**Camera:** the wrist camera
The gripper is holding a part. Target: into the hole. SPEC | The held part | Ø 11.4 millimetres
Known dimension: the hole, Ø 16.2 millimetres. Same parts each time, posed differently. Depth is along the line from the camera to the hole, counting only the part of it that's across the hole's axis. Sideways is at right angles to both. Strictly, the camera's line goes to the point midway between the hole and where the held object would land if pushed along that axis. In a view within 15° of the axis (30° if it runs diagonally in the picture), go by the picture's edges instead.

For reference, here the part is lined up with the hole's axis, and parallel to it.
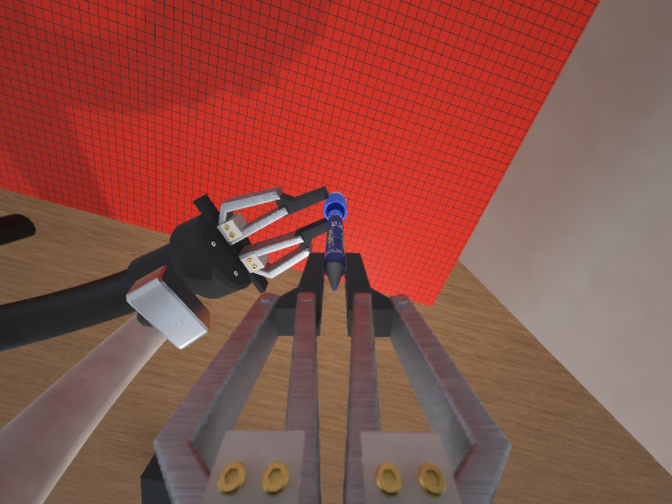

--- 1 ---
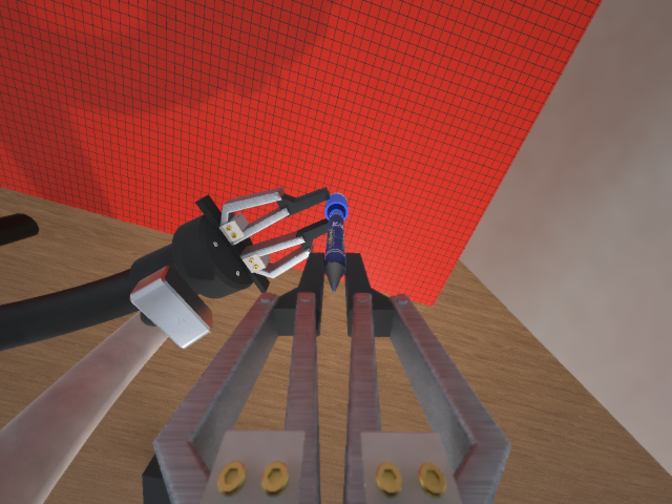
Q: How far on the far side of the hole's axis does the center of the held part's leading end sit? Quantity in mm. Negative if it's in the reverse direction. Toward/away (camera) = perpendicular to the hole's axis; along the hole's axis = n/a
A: -1.6
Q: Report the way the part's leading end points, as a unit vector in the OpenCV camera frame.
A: [0.01, -0.49, 0.87]

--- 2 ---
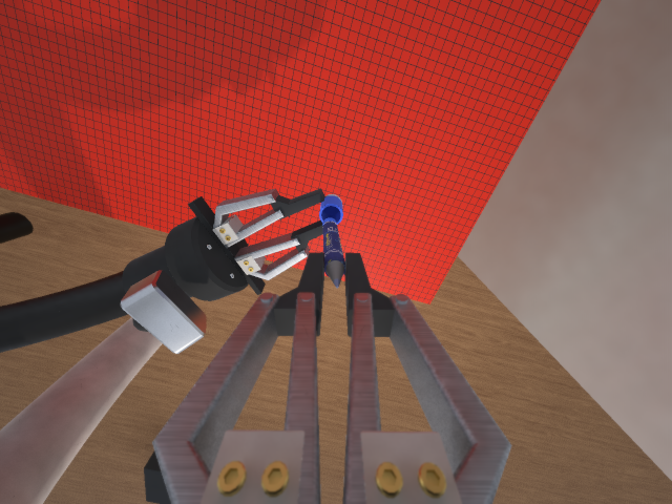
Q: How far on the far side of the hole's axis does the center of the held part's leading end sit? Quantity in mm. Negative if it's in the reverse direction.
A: 4.8
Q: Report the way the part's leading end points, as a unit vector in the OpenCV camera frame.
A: [-0.06, -0.40, 0.92]

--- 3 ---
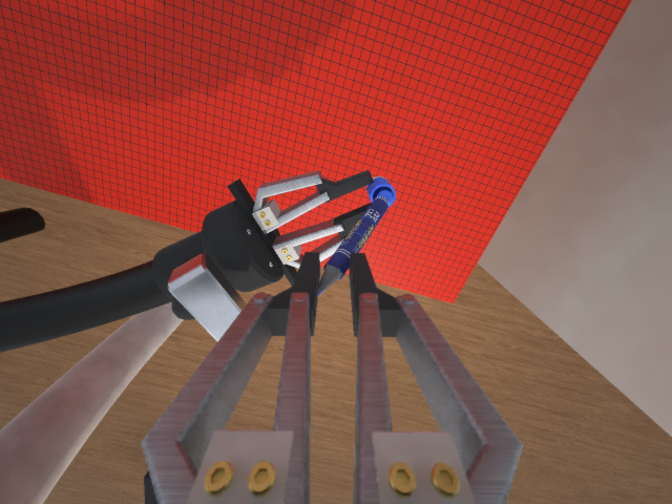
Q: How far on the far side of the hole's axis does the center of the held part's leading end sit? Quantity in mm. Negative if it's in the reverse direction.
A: -2.9
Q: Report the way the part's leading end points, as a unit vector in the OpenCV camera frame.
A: [0.48, -0.64, 0.61]

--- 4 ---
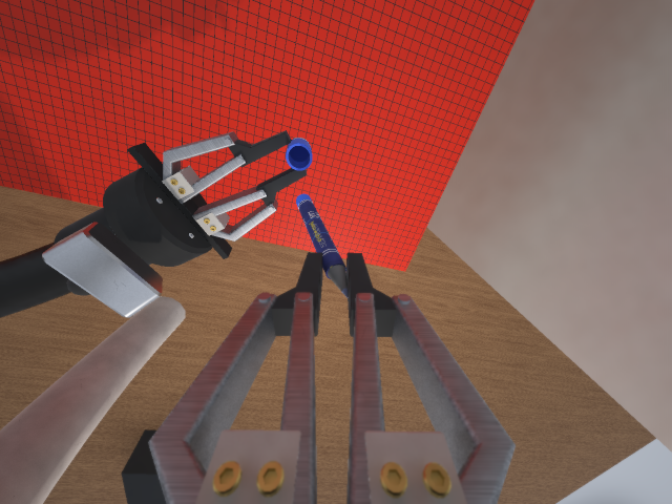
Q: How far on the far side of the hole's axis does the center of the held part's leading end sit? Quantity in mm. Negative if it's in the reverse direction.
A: 27.3
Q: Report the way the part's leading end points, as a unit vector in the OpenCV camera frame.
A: [-0.31, -0.62, 0.72]

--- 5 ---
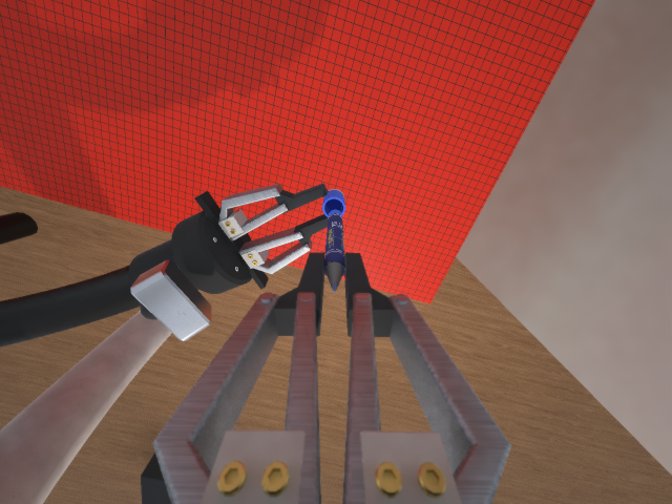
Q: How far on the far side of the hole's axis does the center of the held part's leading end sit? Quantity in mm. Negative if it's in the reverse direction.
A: 1.1
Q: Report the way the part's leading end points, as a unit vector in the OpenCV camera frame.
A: [0.00, -0.48, 0.88]

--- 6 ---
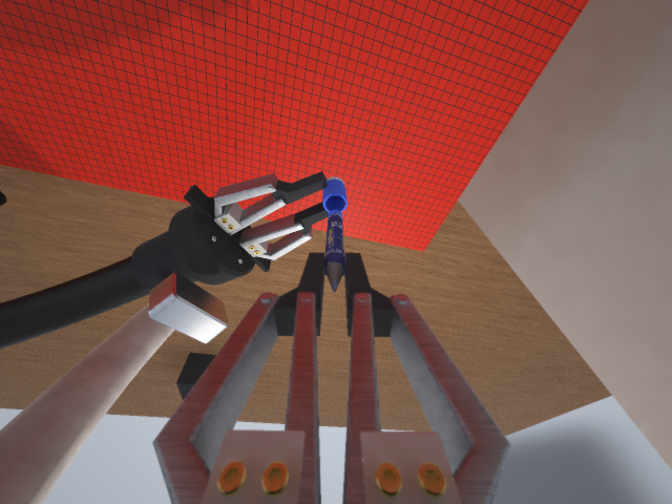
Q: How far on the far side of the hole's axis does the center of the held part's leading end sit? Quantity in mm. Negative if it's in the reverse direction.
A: 4.8
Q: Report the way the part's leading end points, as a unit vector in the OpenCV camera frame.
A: [0.00, -0.48, 0.88]

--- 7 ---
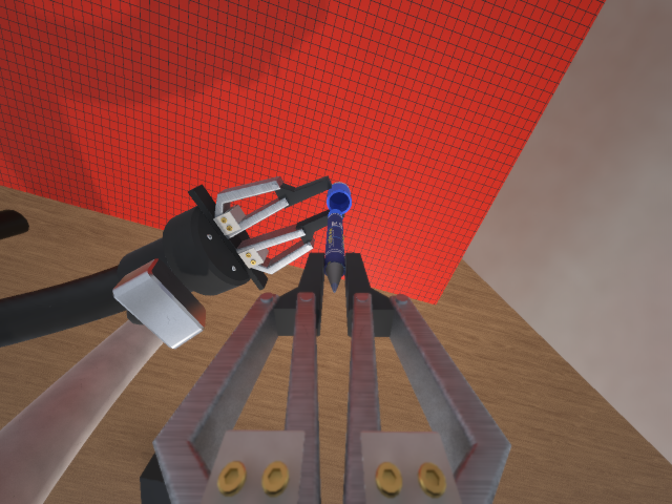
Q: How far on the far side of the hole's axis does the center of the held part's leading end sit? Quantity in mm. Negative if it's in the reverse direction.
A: 10.3
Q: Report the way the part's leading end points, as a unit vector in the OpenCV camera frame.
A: [0.00, -0.49, 0.87]
